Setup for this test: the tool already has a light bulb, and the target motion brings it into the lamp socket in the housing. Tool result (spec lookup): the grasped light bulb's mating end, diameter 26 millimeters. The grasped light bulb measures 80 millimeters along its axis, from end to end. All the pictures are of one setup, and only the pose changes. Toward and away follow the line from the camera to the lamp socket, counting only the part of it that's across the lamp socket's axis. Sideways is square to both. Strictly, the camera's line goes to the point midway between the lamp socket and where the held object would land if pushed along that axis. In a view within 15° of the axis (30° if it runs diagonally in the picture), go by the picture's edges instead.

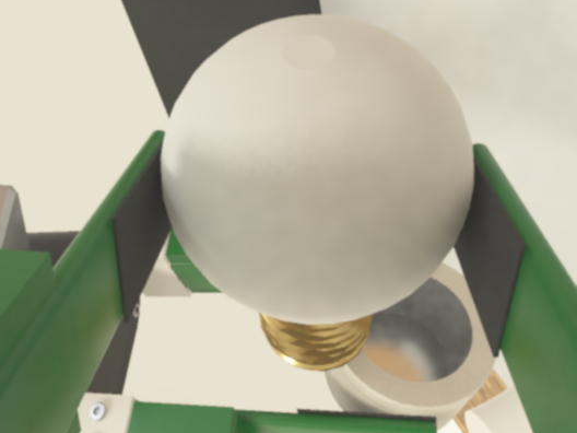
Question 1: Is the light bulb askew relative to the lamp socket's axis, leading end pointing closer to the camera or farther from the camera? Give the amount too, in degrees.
Closer, 1.7°

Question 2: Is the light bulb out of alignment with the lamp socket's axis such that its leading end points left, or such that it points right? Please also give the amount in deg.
Right, 3.3°

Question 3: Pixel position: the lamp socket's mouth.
[411, 323]

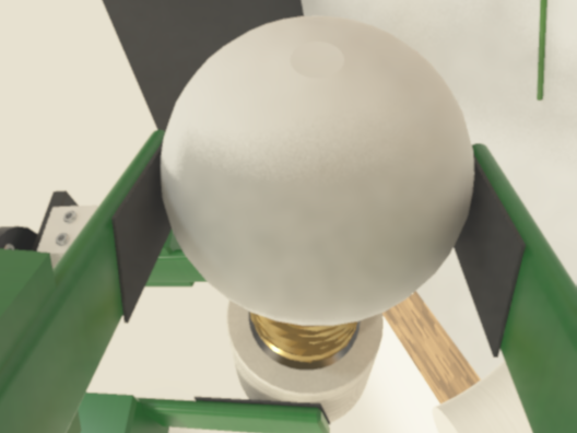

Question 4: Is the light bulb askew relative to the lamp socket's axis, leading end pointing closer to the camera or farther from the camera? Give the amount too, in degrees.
0.0°

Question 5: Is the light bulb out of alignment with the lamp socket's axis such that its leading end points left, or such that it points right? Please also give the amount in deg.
0.0°

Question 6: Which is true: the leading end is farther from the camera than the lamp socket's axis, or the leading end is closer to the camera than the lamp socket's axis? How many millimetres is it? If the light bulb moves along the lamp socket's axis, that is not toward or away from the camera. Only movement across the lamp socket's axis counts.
0.0 mm

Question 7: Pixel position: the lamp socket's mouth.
[303, 314]

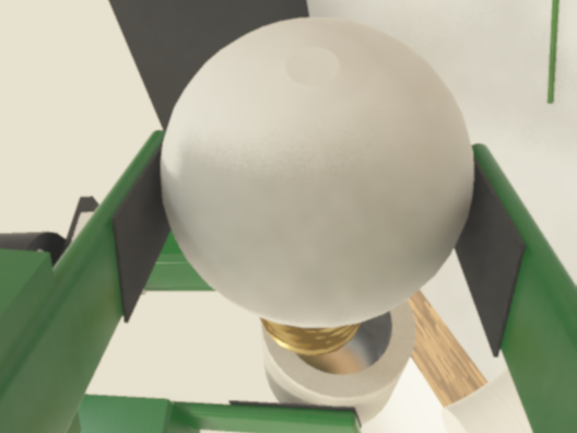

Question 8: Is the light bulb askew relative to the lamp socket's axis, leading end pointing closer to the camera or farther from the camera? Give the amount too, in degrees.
Farther, 2.1°

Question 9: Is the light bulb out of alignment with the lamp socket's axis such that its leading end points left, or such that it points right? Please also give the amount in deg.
Right, 1.1°

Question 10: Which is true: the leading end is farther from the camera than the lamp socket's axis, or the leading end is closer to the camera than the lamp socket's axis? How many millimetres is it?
Farther, 0.1 mm

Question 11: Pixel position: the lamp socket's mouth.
[336, 319]

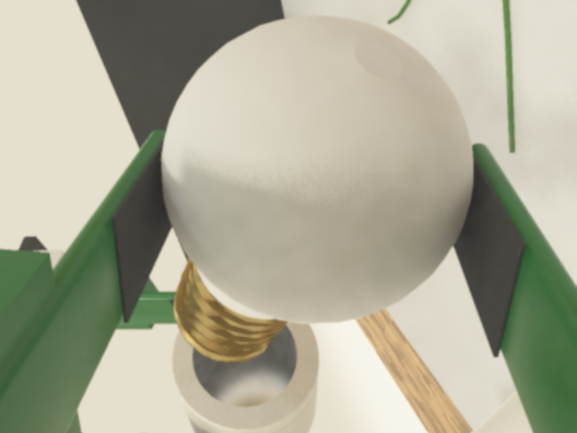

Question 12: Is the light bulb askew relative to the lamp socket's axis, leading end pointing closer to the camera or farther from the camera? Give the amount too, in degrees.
Farther, 7.1°

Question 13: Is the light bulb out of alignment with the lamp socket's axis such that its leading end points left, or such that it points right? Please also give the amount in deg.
Left, 18.9°

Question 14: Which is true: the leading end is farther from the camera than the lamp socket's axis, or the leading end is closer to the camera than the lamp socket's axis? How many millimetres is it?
Farther, 3.3 mm

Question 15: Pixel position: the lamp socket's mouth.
[244, 353]

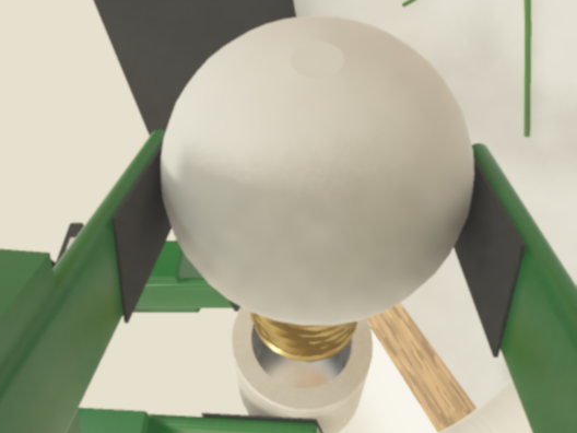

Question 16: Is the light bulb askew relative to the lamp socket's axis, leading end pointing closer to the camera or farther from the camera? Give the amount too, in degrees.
Farther, 2.9°

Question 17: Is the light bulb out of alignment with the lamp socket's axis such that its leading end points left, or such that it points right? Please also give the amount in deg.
0.0°

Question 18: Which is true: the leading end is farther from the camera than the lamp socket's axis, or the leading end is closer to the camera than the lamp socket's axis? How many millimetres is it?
Closer, 1.9 mm

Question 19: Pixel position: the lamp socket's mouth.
[301, 337]

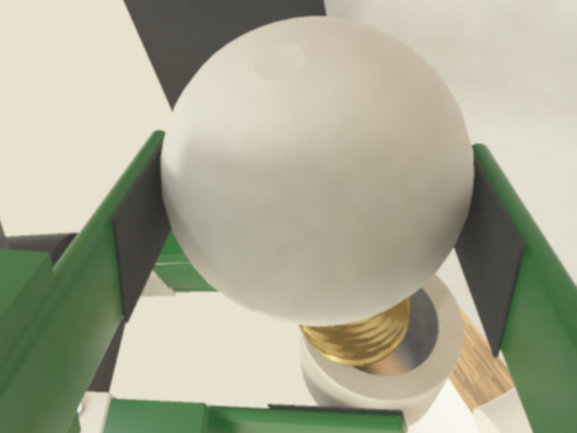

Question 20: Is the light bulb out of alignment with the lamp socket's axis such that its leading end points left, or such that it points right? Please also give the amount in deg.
Right, 9.9°

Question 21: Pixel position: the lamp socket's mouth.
[379, 318]

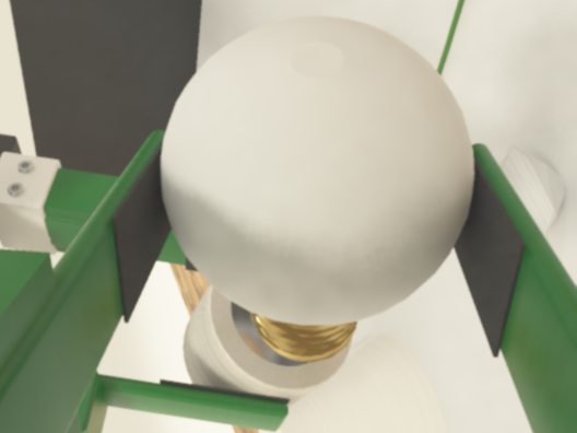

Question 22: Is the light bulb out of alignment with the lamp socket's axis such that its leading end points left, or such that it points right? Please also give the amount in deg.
Right, 15.5°

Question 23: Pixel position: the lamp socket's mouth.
[282, 311]
